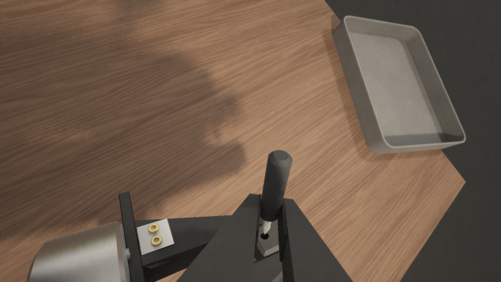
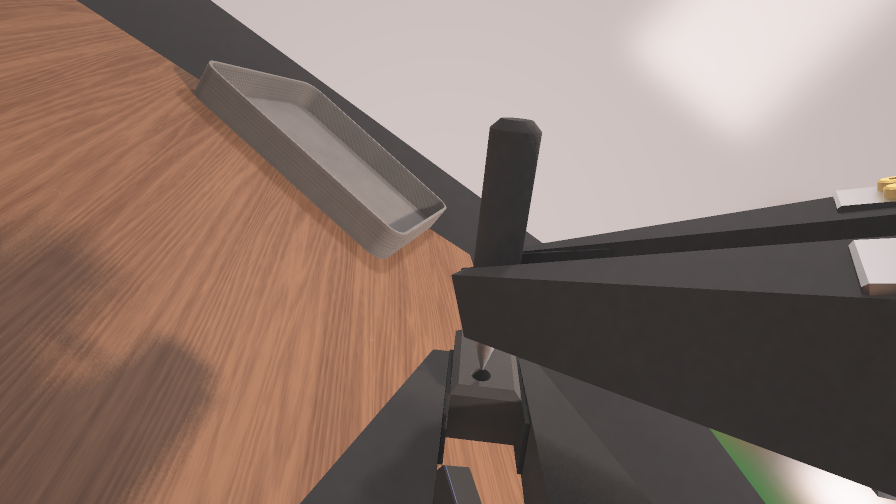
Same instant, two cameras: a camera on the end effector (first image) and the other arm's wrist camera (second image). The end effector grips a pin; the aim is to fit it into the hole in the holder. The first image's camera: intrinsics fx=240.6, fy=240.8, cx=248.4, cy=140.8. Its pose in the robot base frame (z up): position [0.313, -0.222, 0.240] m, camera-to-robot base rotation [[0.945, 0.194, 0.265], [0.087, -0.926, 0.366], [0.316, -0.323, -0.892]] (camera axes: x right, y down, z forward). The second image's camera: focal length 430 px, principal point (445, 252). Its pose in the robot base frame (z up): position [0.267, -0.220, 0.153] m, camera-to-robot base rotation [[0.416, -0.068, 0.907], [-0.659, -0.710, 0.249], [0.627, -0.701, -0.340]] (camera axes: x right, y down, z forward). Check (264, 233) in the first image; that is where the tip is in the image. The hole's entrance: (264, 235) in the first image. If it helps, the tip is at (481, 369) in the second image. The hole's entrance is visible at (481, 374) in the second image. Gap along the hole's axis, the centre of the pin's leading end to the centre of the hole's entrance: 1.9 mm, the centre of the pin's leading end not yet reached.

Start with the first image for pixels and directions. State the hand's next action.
It's lined up and straight, so guide it straight in.
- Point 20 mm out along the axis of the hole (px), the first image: (268, 215)
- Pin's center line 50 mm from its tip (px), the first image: (277, 174)
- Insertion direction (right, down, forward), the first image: [-0.06, 0.78, 0.62]
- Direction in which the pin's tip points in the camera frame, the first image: [-0.07, 0.78, 0.62]
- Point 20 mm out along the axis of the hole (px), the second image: (490, 307)
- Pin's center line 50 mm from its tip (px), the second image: (509, 176)
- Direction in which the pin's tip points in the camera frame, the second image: [-0.08, 0.92, 0.38]
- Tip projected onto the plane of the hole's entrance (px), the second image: (481, 375)
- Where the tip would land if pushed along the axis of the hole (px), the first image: (264, 235)

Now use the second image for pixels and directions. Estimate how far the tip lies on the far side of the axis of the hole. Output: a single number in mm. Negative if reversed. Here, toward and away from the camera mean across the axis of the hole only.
0

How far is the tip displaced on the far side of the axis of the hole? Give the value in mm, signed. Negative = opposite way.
0
